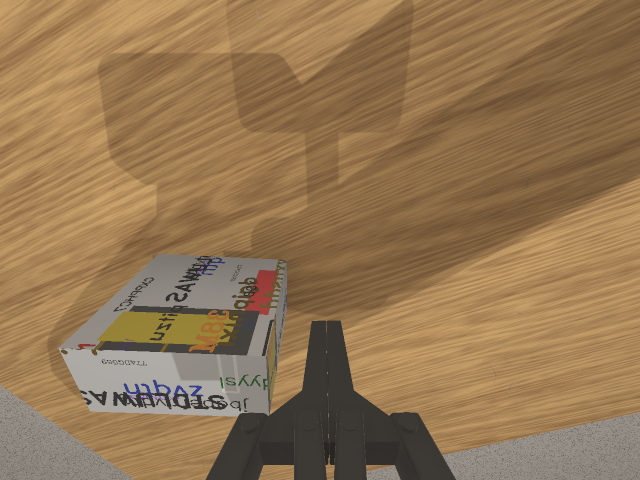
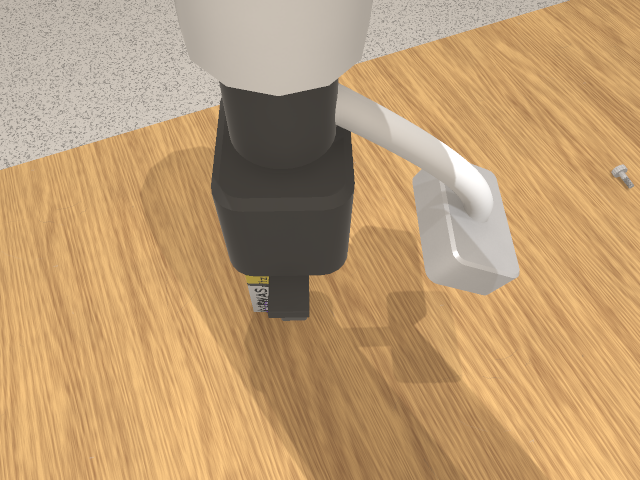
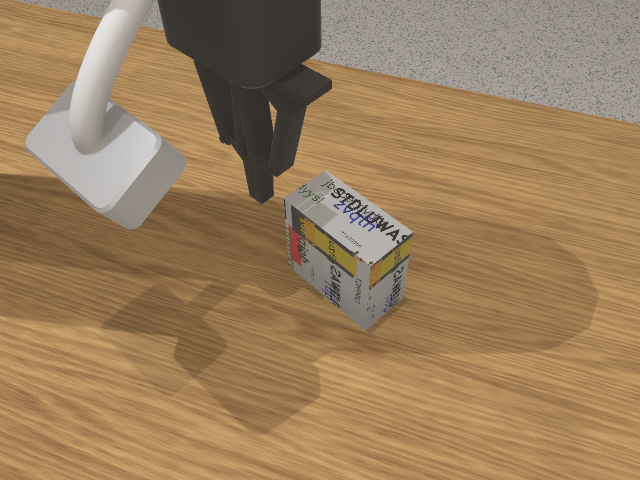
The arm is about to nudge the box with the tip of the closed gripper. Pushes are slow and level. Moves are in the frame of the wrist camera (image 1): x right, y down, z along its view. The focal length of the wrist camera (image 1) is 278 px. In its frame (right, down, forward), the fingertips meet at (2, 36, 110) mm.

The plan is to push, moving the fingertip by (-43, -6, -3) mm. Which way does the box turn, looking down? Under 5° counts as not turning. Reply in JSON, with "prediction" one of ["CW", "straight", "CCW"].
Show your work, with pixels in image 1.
The push goes from (326, 331) to (214, 317).
In image 1, it goes mostly left.
The center of mass is at (205, 322). Projected to the push's height, it's at (187, 357).
The push's line passes above the center of mass.
Pushing left, above the center of mass, turns it counterclockwise.
Answer: {"prediction": "CCW"}
